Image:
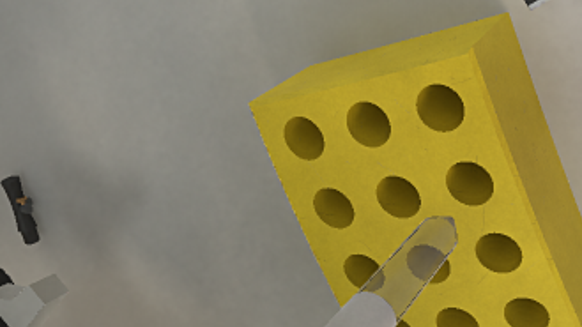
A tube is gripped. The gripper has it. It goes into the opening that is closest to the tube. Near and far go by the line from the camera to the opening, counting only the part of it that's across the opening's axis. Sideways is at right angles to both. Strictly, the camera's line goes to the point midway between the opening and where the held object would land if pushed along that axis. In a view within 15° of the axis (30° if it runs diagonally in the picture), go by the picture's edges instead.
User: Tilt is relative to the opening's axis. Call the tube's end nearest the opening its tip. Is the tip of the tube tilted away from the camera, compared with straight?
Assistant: Yes
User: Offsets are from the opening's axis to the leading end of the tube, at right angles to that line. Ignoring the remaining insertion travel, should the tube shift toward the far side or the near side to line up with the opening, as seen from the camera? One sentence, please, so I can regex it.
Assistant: It should shift toward the far side.
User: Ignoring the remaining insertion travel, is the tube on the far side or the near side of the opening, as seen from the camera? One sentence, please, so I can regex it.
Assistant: It is on the near side.
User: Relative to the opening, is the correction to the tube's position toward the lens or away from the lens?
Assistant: Away from the lens
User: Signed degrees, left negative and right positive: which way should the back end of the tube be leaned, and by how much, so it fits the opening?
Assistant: +4°
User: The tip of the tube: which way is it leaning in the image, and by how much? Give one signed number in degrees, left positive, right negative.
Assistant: -4°
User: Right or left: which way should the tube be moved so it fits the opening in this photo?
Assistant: left
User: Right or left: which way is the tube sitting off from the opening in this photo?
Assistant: right
